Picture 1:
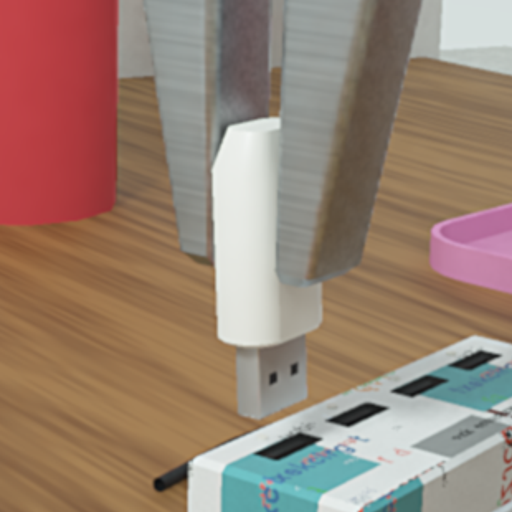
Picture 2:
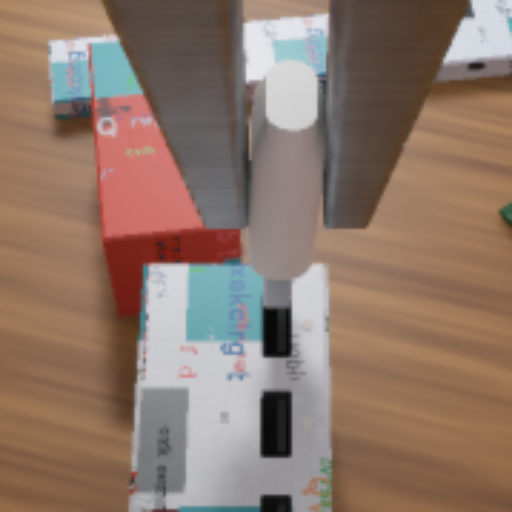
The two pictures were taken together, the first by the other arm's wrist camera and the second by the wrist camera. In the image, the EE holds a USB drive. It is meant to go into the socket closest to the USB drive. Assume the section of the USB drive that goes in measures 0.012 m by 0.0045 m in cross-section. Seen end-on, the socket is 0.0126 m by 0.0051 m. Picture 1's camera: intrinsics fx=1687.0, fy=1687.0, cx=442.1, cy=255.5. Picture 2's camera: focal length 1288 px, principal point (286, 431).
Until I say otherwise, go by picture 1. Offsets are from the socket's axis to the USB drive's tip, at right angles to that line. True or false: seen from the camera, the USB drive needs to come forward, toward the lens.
False

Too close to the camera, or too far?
Too close.

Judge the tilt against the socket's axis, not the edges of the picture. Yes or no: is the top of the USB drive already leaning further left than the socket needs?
yes

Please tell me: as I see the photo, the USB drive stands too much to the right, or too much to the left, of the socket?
Too much to the left

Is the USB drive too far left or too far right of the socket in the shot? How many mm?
Left, 2.7 mm
